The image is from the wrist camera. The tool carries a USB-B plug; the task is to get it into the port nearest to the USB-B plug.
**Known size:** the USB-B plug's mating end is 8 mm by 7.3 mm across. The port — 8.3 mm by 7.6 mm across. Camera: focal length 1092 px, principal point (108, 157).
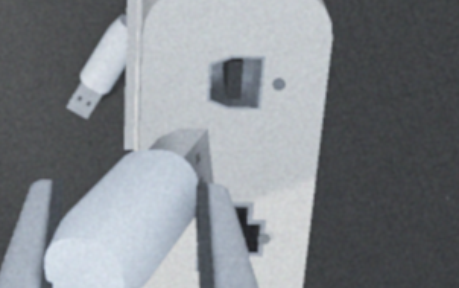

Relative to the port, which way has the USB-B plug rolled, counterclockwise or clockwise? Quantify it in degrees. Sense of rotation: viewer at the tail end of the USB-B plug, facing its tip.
Counterclockwise, 10°

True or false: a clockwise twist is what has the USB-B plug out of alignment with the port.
False
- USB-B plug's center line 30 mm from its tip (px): (107, 247)
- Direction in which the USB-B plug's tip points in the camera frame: [0.37, -0.36, 0.86]

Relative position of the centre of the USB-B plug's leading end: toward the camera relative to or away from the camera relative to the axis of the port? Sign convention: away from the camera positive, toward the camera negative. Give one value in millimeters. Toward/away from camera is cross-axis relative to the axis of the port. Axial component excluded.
1.8

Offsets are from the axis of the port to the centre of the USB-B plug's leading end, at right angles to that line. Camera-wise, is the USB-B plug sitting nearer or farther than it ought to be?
farther
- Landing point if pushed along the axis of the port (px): (182, 99)
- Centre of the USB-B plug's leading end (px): (186, 155)

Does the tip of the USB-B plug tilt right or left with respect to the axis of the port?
Right

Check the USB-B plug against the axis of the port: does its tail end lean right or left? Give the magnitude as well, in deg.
Left, 19°
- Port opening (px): (235, 82)
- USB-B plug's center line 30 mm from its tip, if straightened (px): (195, 281)

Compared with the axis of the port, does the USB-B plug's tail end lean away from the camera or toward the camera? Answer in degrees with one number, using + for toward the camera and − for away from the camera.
10
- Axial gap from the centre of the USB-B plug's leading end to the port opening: 17.4 mm
